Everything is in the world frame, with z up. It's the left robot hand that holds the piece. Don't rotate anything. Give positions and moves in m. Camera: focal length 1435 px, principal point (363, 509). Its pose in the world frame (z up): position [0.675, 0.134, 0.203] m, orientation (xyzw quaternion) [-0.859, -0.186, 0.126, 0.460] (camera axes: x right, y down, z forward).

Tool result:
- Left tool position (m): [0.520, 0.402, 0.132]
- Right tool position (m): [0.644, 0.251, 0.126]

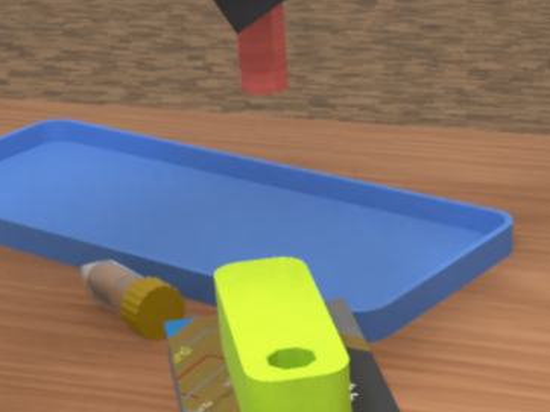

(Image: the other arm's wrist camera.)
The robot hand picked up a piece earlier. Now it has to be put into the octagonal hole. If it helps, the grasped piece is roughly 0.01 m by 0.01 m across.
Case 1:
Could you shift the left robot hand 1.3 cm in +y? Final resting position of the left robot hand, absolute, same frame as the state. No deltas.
[0.520, 0.415, 0.132]
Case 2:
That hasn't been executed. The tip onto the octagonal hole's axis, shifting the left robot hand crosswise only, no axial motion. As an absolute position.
[0.521, 0.402, 0.132]
